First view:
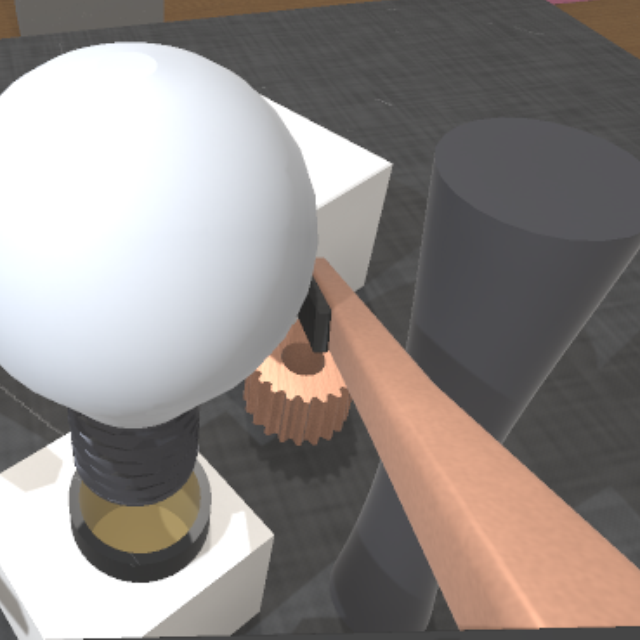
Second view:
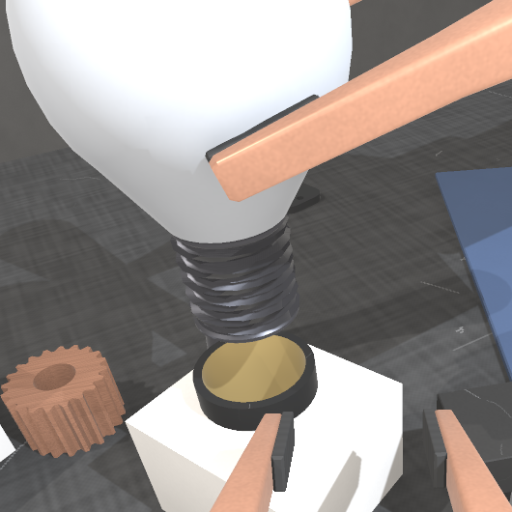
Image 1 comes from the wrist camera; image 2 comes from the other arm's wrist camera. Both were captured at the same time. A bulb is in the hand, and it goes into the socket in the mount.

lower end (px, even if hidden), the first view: (135, 452)
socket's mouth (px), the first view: (139, 494)
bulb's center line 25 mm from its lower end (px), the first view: (133, 372)
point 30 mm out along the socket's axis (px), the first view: (138, 408)
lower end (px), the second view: (247, 312)
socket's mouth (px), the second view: (254, 366)
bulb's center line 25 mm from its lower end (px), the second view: (227, 216)
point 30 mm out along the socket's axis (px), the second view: (232, 265)
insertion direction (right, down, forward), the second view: [0.05, 0.75, 0.66]
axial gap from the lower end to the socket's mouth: 17.2 mm
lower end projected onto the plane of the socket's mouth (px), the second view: (258, 367)
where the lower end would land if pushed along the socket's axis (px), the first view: (136, 498)
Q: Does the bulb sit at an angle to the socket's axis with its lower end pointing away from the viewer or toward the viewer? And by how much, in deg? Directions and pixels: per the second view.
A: 0.0 degrees
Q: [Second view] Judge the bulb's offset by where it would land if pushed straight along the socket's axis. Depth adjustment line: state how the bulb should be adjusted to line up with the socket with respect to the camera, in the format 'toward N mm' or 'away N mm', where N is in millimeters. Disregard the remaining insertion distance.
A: away 0.7 mm
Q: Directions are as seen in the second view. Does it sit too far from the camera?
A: No.
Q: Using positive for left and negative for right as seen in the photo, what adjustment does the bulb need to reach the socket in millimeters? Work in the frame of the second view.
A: +1.1 mm
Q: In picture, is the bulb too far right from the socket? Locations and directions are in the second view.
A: Yes
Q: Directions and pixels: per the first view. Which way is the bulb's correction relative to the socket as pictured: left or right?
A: Right
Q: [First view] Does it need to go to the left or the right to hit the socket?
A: right
